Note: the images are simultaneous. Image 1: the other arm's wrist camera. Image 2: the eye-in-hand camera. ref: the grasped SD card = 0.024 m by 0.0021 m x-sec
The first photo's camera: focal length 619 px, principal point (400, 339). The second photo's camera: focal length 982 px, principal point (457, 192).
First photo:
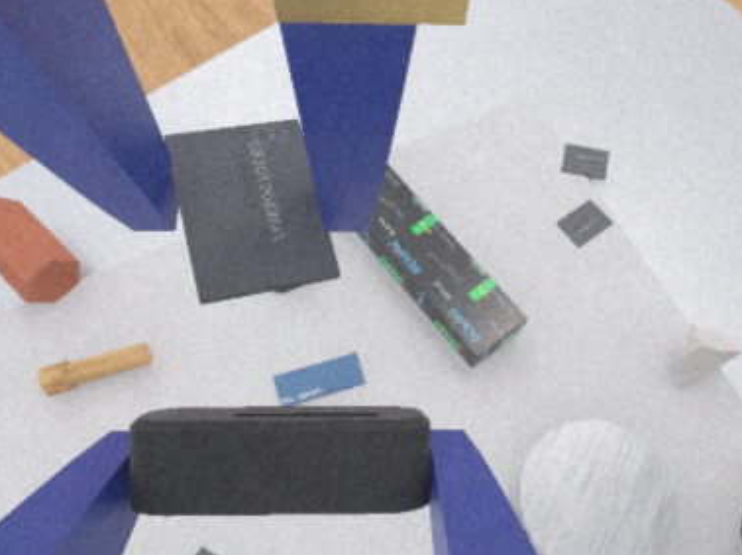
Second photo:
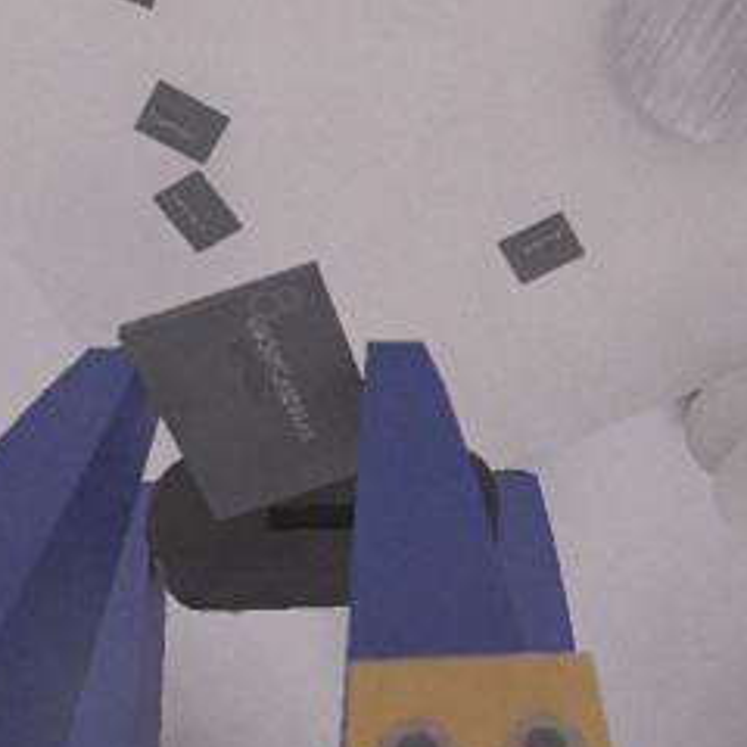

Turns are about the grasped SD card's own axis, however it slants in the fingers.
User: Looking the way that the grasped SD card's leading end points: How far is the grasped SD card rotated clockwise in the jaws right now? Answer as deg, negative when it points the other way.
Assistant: -9
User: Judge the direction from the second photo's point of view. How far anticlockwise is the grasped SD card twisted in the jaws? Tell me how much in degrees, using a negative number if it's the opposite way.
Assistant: 9
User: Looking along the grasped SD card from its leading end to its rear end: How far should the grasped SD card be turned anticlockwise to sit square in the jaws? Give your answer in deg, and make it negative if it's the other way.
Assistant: 9
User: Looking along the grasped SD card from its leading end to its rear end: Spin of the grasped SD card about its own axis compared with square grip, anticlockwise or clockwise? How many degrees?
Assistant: 9° clockwise
